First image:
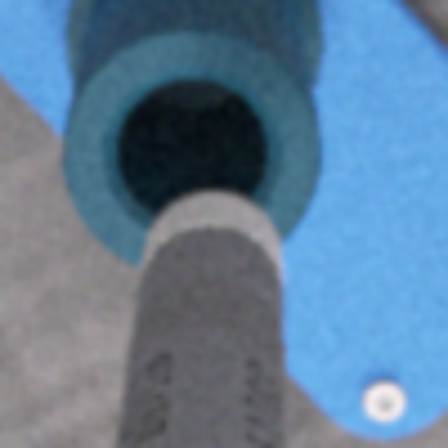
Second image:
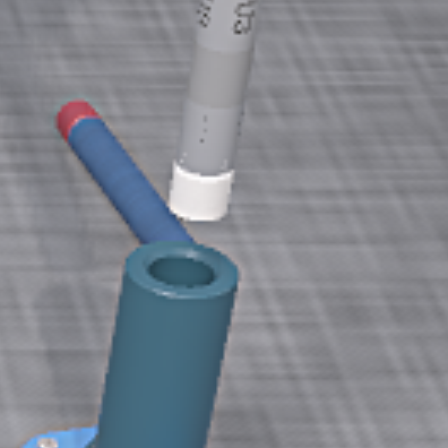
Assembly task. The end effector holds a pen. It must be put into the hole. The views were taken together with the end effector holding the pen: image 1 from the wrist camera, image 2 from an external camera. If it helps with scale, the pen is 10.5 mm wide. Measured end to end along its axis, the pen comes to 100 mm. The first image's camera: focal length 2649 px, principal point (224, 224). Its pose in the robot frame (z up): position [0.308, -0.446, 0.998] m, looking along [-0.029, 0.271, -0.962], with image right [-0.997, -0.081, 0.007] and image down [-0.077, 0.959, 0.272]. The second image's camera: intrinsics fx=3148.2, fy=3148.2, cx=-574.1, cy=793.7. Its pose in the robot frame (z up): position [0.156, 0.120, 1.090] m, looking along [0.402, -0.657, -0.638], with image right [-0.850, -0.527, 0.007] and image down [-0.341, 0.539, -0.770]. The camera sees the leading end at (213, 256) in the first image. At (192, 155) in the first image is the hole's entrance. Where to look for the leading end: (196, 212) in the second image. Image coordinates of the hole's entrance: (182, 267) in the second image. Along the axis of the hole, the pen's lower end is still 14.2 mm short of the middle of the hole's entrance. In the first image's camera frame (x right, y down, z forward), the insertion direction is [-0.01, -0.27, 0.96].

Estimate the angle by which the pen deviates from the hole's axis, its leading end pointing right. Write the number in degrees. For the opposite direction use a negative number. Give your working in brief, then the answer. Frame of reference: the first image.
Leading end at (213, 256)
30 mm back along its center line: (205, 386)
If it were straight, that would be at (214, 388)
The difference has a component of 9.4 px left
At about 15.46 px/mm, that's 9.4 / 15.46 = 0.6 mm
Its tail end leans asin(0.6 / 30) = 1° that way, so its leading end points right
Answer: 1
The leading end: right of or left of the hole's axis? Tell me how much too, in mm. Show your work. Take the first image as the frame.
Leading end at (213, 256), hole at (192, 155)
Gap along the axis ≈ 14.2 mm
Pushed straight in, it lands at (212, 206)
Its miss has a component of 20.6 px right
Scale that way ≈ 12.41 px/mm
Offset = 20.6 / 12.41 = 1.7 mm
Answer: 1.7 mm right
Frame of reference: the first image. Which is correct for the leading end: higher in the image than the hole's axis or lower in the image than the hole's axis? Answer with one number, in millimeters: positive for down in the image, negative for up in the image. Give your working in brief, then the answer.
Leading end at (213, 256), hole at (192, 155)
Gap along the axis ≈ 14.2 mm
Pushed straight in, it lands at (212, 206)
Its miss has a component of 50.9 px down in the image
Scale that way ≈ 12.0 px/mm
Offset = 50.9 / 12.0 = 4.2 mm
Answer: 4.2
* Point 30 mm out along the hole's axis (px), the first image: (190, 262)
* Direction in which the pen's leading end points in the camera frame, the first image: [0.01, -0.27, 0.96]
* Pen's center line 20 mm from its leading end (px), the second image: (213, 111)
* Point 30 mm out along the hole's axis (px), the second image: (209, 122)
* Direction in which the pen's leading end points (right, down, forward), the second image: [0.01, 0.78, 0.63]
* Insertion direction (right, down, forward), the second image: [-0.01, 0.77, 0.64]
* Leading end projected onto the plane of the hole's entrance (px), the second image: (184, 280)
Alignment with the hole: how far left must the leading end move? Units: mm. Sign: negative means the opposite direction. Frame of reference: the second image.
0.8
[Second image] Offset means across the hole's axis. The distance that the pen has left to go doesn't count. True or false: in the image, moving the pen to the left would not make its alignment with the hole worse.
True
